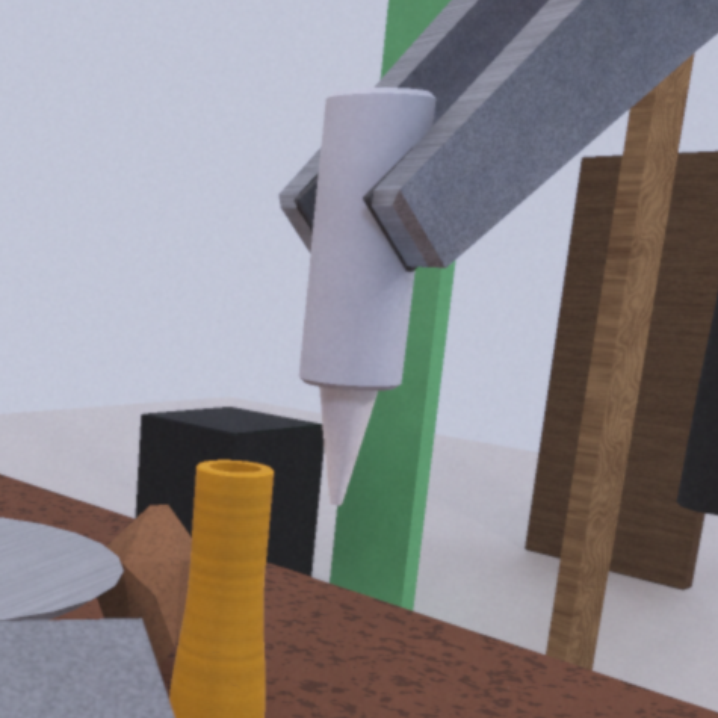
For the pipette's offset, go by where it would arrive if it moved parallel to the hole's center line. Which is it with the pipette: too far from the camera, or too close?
Too close to the camera, 31.7 mm.
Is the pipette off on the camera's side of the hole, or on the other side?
the camera's side
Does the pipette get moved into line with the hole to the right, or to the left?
left
